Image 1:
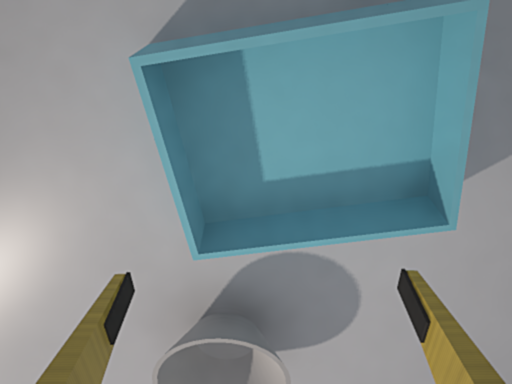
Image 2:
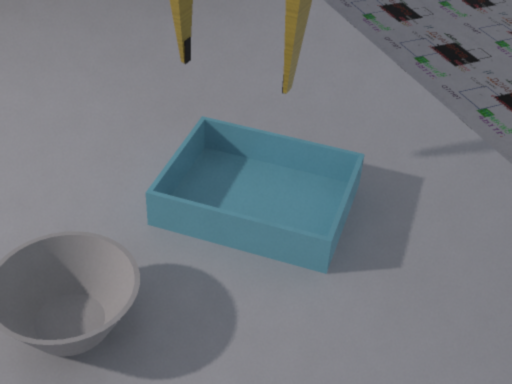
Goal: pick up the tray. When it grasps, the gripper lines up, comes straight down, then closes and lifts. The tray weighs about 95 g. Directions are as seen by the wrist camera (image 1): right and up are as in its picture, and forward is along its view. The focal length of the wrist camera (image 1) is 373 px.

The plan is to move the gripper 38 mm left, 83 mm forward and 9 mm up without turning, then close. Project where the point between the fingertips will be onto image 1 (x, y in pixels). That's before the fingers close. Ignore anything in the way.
[186, 224]

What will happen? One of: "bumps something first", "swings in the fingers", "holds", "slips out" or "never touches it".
never touches it

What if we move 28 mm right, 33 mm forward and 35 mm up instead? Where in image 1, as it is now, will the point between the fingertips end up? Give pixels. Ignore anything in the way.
[337, 166]

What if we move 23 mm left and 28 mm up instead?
[183, 182]

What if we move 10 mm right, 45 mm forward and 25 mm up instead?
[286, 192]
